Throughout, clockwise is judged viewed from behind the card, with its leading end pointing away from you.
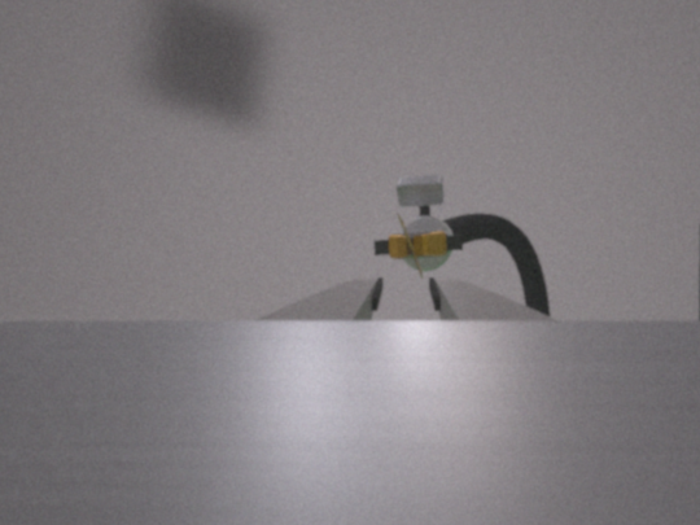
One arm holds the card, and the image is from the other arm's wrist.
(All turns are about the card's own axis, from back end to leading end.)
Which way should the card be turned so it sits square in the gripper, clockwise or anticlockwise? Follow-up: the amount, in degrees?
17.2 degrees anticlockwise

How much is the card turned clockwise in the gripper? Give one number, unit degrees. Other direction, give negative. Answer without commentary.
+17.2

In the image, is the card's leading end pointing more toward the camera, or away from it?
Toward
